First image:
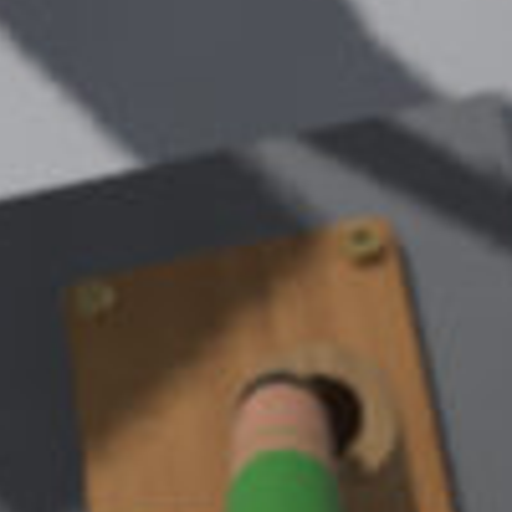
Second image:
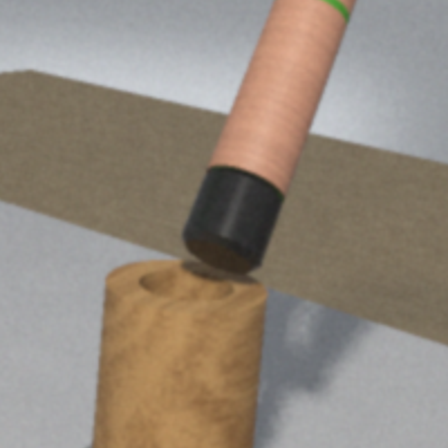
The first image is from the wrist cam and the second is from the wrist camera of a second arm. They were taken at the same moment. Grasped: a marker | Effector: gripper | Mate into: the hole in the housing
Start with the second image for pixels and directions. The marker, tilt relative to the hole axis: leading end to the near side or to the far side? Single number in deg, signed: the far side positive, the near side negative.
-35.6

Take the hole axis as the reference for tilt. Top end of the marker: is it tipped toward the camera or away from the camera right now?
away

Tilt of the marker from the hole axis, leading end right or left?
Left

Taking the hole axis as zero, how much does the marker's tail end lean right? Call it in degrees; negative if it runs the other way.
15.5

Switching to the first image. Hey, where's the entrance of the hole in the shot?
(314,418)

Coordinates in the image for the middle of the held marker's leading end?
(281,415)

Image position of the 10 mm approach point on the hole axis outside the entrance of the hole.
(304,381)

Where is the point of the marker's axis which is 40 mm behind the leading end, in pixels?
(283,482)

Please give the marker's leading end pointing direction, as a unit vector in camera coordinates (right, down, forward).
[-0.01, -0.26, 0.97]

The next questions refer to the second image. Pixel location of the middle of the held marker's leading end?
(218,257)

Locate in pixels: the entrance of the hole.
(186,285)

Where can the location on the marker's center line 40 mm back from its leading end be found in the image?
(309,15)

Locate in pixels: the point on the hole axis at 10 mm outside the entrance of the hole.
(192,212)

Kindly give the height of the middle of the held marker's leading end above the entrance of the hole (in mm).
4.5 mm

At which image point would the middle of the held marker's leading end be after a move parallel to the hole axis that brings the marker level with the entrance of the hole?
(215,290)

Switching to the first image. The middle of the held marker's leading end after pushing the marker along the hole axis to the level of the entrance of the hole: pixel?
(286,431)
